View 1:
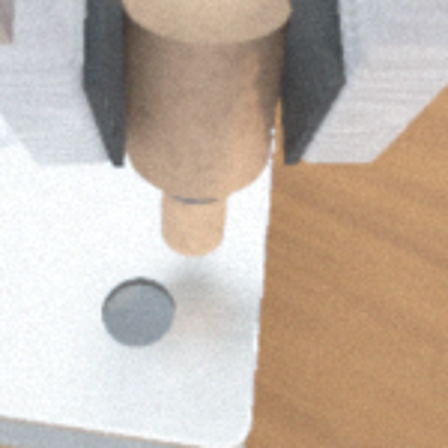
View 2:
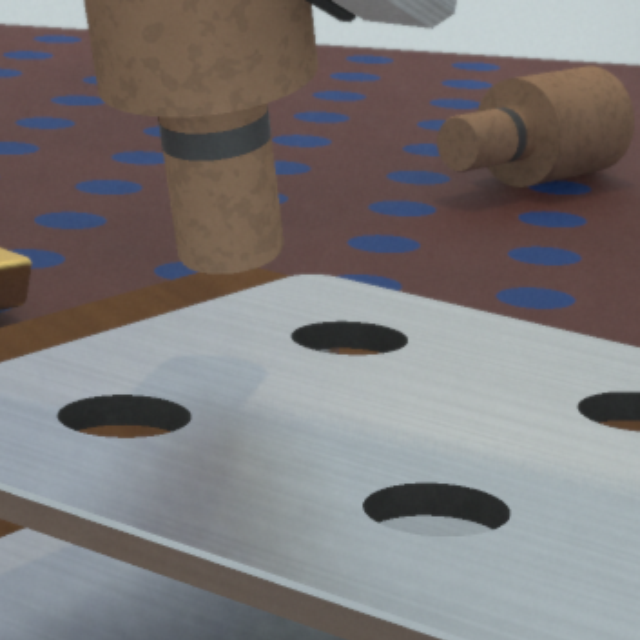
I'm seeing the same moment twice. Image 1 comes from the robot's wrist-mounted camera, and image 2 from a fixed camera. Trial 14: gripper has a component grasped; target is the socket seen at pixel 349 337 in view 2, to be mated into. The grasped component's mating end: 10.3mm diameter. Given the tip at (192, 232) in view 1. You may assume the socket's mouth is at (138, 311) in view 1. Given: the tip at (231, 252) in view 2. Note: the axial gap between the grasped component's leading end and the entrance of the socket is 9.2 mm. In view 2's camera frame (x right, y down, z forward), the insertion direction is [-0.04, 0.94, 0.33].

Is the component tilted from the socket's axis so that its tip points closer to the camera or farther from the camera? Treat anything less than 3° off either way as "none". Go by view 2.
Farther
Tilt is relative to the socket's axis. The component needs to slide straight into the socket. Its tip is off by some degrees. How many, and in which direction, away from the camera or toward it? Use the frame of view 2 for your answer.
10 degrees, away from the camera.
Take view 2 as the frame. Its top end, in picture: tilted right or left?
left
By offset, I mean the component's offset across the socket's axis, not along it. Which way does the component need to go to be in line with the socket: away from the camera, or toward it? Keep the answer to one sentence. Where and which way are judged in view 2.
It needs to go away from the camera.
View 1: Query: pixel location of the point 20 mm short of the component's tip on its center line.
(198, 135)
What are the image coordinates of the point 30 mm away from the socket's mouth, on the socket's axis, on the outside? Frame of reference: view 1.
(125, 212)
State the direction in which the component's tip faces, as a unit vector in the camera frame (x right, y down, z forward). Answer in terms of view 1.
[-0.04, 0.79, 0.62]
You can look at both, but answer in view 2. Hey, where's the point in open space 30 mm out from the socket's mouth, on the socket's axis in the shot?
(362, 35)
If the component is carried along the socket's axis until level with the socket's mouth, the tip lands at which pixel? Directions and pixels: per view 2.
(229, 343)
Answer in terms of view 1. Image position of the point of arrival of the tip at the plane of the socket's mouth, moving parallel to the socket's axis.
(192, 260)
